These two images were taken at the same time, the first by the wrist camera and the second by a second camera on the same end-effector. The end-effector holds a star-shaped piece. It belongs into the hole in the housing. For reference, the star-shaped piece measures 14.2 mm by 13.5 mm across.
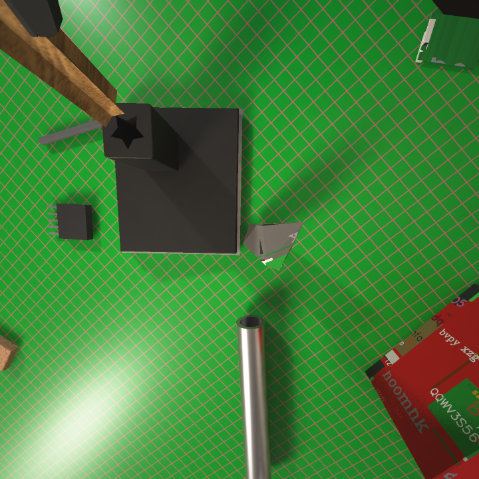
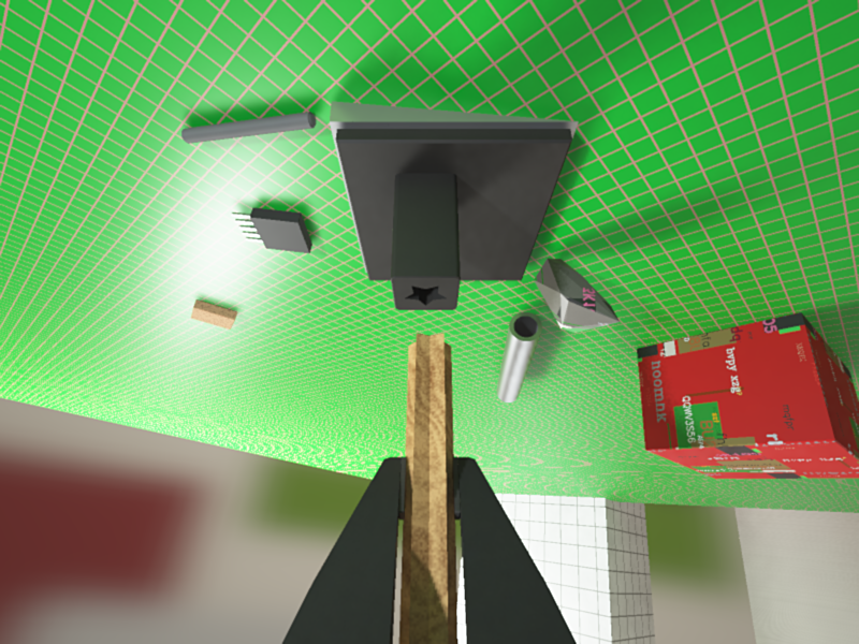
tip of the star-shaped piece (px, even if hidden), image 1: [106, 108]
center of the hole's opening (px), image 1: [127, 130]
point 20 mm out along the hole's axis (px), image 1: [101, 114]
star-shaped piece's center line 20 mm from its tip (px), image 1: [67, 72]
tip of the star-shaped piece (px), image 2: [430, 340]
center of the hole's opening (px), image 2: [425, 295]
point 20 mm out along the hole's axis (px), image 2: [425, 347]
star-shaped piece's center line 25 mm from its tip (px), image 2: [429, 413]
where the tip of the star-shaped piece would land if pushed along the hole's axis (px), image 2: [430, 291]
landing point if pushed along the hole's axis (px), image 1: [130, 124]
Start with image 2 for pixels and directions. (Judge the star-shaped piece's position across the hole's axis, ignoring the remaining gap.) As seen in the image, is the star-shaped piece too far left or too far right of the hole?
Too far right
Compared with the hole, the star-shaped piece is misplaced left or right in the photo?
Right
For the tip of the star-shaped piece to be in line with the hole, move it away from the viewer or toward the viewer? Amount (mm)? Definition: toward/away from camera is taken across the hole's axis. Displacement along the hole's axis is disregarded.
3 mm away
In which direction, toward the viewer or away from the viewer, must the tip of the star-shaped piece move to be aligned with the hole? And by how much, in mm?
3 mm away
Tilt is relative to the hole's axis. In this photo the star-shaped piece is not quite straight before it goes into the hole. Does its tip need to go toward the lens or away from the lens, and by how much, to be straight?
Toward the lens, 6.5°
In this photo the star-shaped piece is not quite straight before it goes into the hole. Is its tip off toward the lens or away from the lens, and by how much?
Away from the lens, 6.5°
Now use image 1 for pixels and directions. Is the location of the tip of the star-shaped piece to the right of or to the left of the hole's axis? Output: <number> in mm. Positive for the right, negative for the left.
2
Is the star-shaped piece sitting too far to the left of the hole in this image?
No
